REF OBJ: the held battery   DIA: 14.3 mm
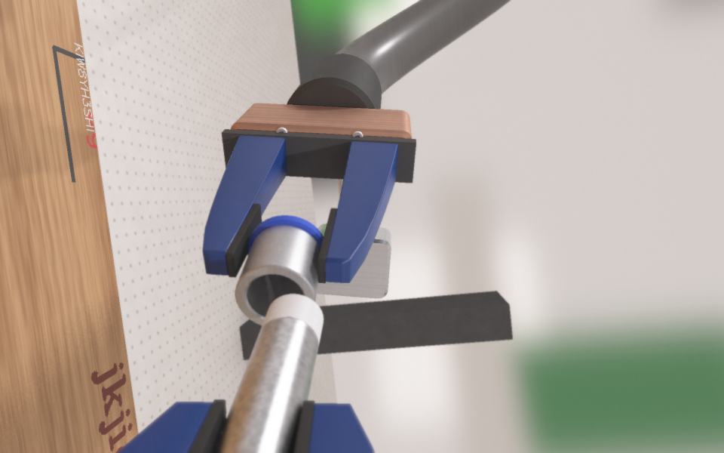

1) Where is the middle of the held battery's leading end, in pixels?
(295, 316)
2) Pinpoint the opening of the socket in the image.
(275, 298)
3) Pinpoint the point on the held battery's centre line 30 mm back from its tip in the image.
(269, 408)
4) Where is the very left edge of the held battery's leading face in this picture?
(268, 310)
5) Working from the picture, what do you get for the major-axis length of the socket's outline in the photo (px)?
58 px
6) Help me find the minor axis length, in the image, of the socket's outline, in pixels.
44 px
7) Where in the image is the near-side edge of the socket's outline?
(280, 276)
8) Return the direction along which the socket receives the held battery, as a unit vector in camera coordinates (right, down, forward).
[0.01, -0.50, 0.87]
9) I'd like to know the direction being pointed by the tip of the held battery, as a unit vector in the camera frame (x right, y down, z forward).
[0.04, -0.42, 0.90]
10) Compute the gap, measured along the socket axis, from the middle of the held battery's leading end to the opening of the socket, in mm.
9 mm
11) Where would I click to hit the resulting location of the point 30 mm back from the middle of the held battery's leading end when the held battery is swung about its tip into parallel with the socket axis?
(276, 416)
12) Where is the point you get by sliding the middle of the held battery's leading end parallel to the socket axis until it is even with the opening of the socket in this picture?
(300, 293)
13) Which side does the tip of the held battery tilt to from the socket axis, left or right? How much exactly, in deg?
Right, 3°
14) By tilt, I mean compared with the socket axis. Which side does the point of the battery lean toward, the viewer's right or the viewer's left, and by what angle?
The viewer's right, 3°
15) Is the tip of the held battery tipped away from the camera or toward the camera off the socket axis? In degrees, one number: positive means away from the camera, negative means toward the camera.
4
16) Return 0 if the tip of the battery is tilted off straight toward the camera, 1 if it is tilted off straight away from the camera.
1
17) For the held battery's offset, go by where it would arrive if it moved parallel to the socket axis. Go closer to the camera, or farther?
Farther.
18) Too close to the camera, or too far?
Too close.
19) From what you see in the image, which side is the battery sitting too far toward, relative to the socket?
The right
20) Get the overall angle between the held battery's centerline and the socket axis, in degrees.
5°
